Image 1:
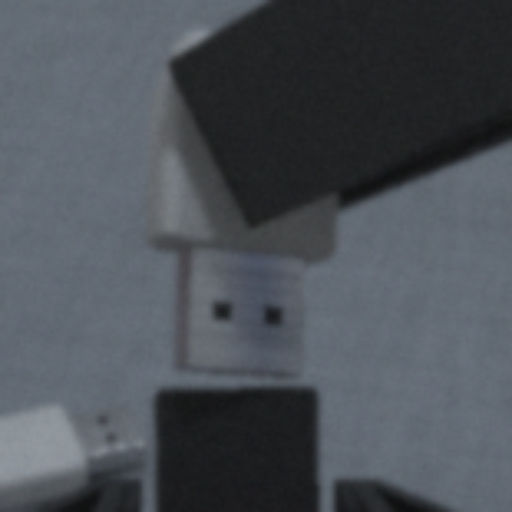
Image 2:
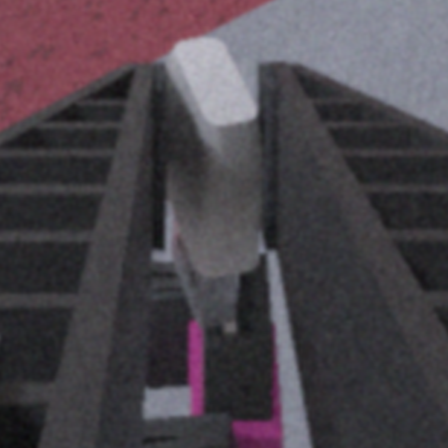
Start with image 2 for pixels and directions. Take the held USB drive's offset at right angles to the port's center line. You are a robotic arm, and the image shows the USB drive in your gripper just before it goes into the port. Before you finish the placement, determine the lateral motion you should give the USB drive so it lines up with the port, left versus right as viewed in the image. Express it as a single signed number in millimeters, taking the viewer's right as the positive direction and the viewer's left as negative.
+4.2 mm

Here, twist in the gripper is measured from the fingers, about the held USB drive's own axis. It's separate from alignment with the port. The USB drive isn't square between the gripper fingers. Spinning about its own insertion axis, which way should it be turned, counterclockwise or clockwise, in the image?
clockwise

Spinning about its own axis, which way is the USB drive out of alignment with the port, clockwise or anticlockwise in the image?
It's out anticlockwise.

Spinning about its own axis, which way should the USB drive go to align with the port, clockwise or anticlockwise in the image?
It should go clockwise.

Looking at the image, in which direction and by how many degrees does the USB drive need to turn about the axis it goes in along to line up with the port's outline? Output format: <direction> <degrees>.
clockwise 16.5

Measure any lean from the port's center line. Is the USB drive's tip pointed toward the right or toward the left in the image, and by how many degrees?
Toward the left, 1.9°

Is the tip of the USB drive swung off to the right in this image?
No.

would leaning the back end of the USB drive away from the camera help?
yes
